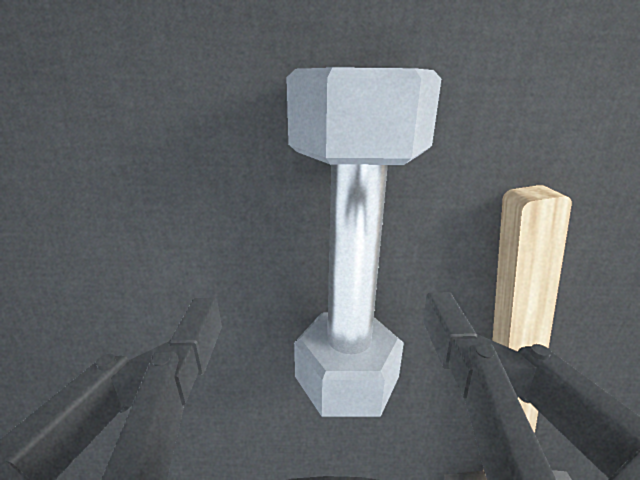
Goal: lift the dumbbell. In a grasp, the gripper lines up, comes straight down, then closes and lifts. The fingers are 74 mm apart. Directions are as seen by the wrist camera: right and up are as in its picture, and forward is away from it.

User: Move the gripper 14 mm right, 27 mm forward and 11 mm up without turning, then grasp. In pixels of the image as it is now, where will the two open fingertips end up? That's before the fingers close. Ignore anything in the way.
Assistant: (270, 273) and (438, 269)

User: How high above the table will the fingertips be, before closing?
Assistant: 42 mm

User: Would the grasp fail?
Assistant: Yes

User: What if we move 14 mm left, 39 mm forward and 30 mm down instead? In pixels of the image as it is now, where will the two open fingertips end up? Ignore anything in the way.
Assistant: (213, 359) and (369, 356)

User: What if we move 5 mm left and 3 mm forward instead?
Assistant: (207, 311) and (407, 306)
